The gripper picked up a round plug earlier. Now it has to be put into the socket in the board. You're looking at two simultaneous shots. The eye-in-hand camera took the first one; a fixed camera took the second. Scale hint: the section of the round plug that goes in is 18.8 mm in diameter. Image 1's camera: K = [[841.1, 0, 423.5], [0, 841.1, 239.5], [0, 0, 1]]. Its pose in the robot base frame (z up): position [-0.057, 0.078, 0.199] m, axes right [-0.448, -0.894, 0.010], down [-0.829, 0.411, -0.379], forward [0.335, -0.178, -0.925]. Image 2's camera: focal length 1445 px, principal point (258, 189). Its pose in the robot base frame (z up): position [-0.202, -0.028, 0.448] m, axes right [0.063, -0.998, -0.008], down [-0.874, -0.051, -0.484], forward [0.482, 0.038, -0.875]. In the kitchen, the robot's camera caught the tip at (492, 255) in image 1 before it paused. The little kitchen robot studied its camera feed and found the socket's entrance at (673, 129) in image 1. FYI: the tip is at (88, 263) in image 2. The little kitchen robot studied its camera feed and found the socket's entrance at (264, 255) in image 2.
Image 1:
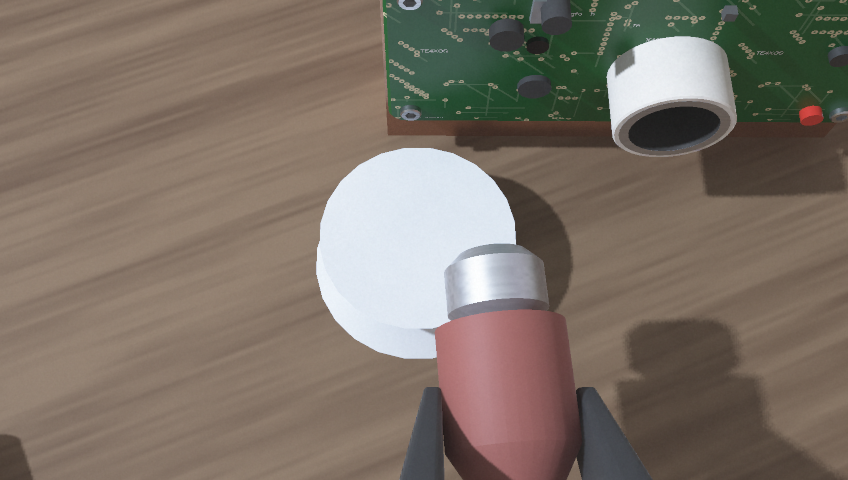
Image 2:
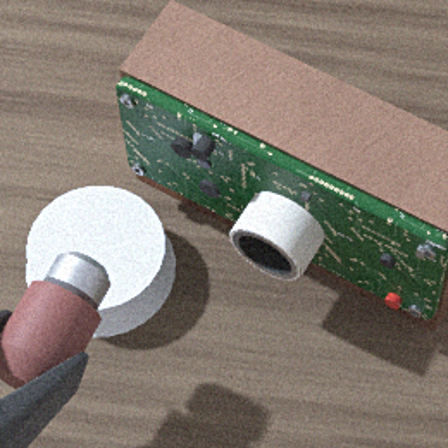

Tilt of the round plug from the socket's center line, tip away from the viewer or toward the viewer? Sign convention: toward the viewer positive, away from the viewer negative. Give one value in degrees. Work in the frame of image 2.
+1
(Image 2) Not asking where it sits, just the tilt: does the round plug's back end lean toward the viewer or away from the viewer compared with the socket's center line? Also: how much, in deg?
1 degree away
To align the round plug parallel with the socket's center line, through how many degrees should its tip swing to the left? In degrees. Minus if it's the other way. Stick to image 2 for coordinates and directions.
-5
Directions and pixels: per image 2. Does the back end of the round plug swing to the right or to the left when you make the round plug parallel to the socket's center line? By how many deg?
5 degrees left
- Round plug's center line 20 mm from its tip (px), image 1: (503, 359)
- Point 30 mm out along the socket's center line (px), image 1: (690, 257)
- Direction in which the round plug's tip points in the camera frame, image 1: [-0.08, -0.94, 0.33]
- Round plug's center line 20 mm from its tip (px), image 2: (56, 318)
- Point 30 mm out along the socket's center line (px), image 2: (215, 331)
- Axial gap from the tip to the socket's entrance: 34.7 mm
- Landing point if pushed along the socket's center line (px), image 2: (149, 177)
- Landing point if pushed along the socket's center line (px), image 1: (486, 97)
